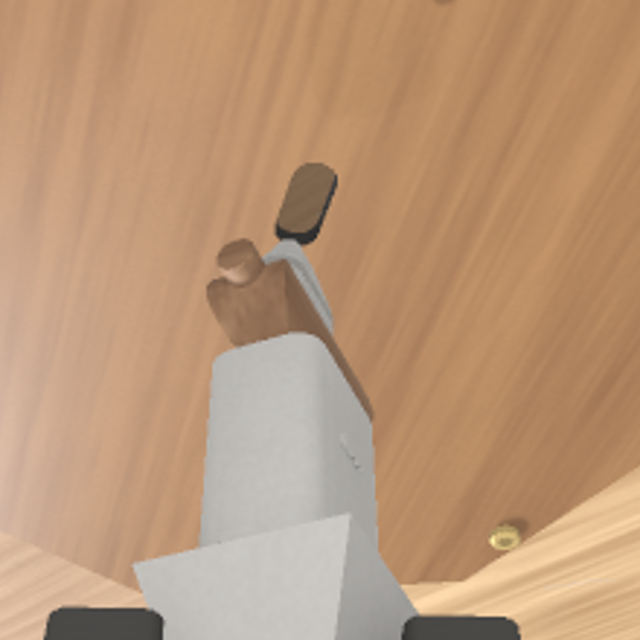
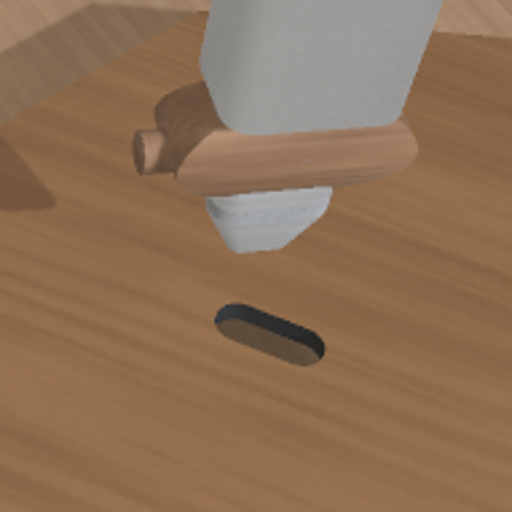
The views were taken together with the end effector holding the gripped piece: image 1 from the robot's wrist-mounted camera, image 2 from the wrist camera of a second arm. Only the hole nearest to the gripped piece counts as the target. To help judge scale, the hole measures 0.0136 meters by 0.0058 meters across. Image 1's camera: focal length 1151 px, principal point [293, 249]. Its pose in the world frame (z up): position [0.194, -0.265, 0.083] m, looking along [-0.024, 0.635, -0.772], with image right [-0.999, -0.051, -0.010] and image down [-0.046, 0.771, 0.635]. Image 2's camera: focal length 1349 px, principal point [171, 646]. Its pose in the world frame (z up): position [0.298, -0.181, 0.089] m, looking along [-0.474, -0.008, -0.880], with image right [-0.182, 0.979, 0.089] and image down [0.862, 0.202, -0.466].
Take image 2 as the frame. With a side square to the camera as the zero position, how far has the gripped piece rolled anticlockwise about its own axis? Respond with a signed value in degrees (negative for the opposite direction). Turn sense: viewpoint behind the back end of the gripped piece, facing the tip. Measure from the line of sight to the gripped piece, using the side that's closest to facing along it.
28.9
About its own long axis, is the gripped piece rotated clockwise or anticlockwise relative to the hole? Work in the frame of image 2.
Anticlockwise
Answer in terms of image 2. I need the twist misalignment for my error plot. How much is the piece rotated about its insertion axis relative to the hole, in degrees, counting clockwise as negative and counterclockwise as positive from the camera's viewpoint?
38.8°
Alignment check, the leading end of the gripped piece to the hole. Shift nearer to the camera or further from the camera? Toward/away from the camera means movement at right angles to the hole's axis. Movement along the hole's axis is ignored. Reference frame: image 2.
Further
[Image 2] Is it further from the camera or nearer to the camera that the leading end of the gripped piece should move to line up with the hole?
Further
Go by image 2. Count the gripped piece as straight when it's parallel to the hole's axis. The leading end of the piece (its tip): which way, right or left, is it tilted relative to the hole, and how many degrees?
Left, 3.8°
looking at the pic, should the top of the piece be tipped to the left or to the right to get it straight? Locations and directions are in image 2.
left
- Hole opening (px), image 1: [305, 205]
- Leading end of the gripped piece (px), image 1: [295, 260]
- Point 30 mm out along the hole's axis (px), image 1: [304, 378]
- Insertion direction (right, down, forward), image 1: [0.01, -0.64, 0.77]
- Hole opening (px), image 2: [269, 334]
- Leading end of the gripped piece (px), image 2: [255, 241]
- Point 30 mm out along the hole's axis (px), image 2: [317, 126]
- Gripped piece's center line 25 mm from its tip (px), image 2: [313, 40]
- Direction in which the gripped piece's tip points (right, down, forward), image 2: [-0.15, 0.46, 0.88]
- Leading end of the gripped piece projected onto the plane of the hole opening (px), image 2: [237, 336]
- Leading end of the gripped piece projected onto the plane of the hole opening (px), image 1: [296, 181]
